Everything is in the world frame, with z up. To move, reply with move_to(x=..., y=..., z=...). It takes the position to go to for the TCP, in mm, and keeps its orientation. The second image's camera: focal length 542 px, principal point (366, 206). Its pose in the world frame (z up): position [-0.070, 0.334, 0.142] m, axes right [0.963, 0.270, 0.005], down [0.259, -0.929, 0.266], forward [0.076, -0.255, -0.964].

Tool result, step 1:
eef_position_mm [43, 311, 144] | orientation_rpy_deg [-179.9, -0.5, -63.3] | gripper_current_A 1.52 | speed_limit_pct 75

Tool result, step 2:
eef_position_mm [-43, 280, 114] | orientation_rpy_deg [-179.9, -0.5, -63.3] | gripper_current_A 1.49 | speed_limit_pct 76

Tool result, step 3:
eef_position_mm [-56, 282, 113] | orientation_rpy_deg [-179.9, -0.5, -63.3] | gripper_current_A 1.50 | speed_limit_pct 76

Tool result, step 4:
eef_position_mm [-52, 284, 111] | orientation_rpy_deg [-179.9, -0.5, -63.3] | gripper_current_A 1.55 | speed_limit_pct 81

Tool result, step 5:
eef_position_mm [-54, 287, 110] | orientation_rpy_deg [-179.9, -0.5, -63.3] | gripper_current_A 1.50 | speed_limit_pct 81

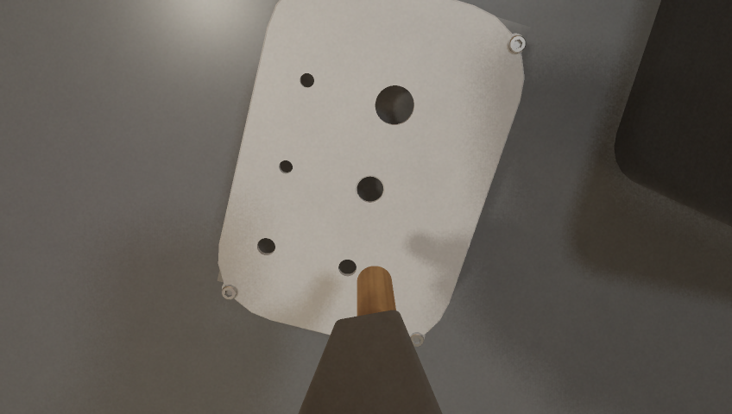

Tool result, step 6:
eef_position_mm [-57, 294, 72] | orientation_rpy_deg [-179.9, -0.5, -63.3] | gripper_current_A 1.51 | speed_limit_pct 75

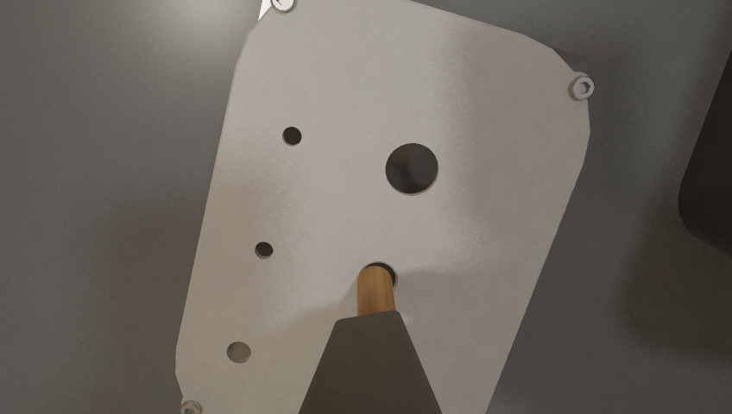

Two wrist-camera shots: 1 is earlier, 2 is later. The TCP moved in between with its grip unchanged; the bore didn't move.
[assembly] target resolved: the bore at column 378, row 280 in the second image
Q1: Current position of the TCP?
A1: [-57, 294, 72]
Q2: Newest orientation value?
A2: [-179.9, -0.5, -63.3]
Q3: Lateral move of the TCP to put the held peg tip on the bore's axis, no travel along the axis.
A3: move_to(x=-56, y=294, z=72)
